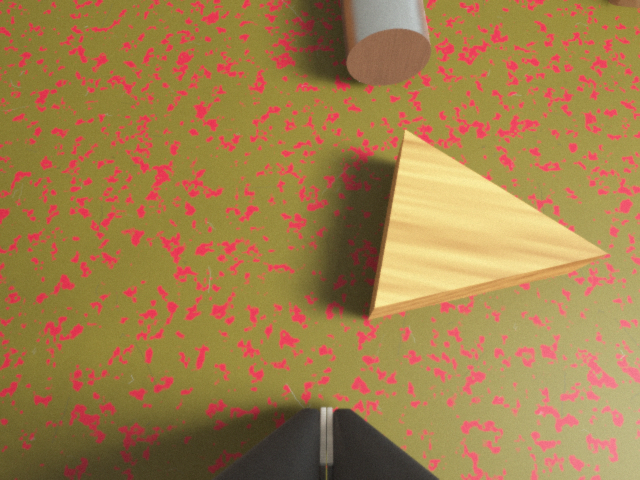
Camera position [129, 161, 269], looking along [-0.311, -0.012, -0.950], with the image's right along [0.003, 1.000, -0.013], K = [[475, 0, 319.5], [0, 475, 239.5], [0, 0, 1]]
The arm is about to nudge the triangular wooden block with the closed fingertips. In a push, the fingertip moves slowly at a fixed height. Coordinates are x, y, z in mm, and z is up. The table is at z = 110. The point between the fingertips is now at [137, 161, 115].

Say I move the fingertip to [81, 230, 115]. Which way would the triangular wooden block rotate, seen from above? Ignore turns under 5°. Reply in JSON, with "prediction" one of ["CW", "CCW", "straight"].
{"prediction": "CCW"}

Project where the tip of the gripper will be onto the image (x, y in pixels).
[528, 242]
